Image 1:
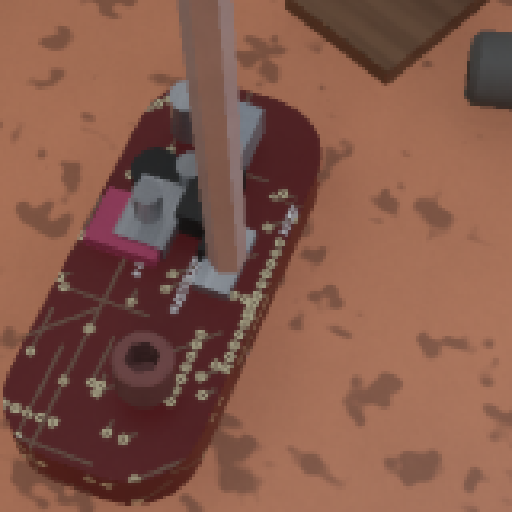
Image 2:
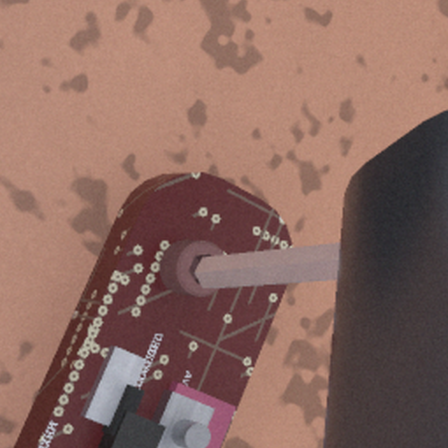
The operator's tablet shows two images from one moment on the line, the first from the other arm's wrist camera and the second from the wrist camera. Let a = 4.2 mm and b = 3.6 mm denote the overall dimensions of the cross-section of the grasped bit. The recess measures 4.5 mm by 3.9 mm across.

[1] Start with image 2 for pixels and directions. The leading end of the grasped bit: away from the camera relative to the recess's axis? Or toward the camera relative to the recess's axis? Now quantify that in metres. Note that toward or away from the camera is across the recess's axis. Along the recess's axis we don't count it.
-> Toward, 0.0103 m

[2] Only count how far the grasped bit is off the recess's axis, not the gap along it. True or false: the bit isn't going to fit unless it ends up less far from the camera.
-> False

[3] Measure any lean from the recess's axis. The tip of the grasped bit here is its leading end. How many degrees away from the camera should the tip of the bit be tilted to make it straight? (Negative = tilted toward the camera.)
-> 1.6°

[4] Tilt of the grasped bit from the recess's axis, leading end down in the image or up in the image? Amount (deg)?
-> Down, 5.1°

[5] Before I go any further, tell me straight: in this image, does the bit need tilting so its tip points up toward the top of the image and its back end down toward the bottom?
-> Yes

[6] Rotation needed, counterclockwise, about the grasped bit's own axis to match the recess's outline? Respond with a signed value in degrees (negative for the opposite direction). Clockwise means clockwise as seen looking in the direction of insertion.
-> 6.9

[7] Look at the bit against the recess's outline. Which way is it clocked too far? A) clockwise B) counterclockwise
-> A
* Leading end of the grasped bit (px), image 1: (227, 259)
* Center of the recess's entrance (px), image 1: (142, 357)
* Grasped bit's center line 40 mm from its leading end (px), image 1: (207, 30)
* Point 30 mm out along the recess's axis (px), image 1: (124, 219)
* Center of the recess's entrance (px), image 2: (203, 269)
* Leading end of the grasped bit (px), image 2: (209, 272)
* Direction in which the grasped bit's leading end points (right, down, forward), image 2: [-0.62, 0.08, 0.78]
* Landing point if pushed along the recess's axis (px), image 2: (132, 265)
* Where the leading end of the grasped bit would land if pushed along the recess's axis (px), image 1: (228, 358)

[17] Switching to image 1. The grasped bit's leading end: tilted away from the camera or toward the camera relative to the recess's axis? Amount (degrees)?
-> Away, 4.8°
